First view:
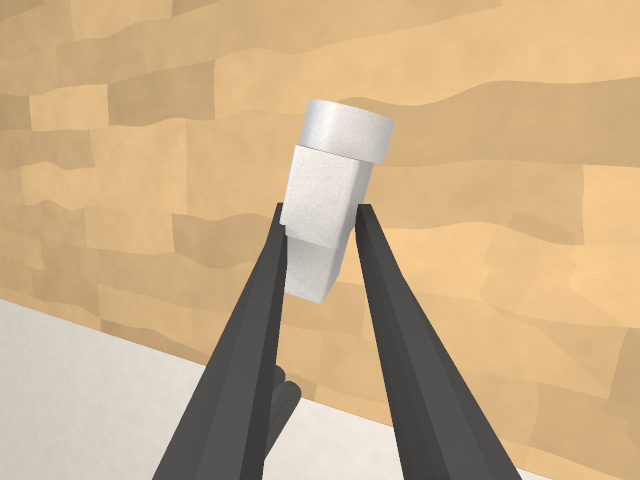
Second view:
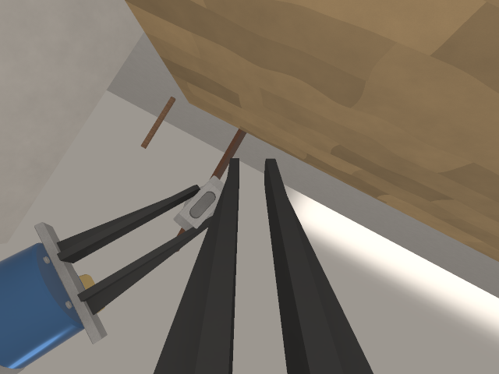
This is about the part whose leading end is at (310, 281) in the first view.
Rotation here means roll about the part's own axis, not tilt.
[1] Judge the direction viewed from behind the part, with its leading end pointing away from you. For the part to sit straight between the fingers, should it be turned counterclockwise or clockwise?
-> Counterclockwise

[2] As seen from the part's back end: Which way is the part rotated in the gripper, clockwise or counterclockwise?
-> Clockwise
